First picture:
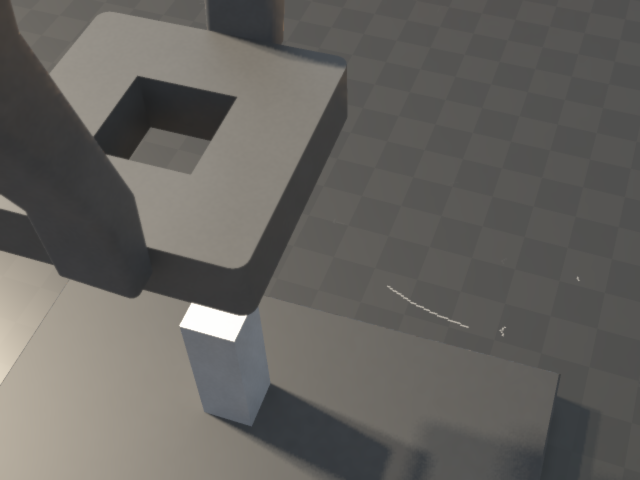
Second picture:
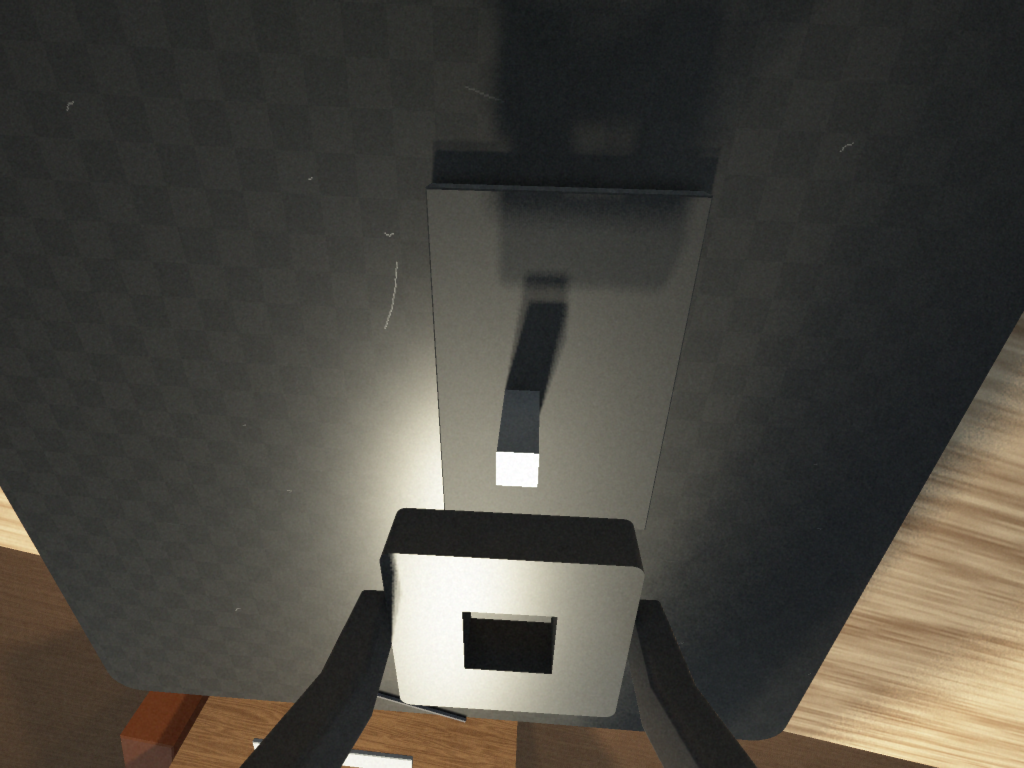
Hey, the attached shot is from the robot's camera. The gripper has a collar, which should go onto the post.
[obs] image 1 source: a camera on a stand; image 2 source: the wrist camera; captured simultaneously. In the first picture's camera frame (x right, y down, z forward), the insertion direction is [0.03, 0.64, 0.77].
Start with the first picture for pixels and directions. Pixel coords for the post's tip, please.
[218, 310]

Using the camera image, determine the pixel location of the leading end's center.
[174, 174]

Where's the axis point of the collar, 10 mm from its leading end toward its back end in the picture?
[165, 135]

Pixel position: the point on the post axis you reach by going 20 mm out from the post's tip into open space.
[206, 255]

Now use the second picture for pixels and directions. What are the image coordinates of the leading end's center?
[511, 593]

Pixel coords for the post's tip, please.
[517, 469]

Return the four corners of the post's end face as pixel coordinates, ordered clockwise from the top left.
[496, 451], [539, 454], [537, 487], [496, 484]

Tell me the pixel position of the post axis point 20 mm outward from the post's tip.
[514, 513]

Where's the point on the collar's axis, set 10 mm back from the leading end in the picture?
[509, 630]

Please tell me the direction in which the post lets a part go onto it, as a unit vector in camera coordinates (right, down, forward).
[0.05, -0.48, 0.88]

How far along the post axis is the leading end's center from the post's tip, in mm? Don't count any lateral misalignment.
44.8 mm

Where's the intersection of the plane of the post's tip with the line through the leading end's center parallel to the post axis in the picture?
[519, 476]

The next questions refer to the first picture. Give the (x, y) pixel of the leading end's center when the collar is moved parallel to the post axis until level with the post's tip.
[207, 309]

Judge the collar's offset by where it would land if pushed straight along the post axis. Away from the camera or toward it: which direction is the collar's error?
Away from the camera.

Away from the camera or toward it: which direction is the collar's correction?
Toward the camera.

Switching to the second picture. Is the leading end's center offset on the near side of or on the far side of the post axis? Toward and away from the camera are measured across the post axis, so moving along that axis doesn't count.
far side

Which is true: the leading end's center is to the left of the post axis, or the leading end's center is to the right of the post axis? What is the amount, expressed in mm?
right, 0.8 mm
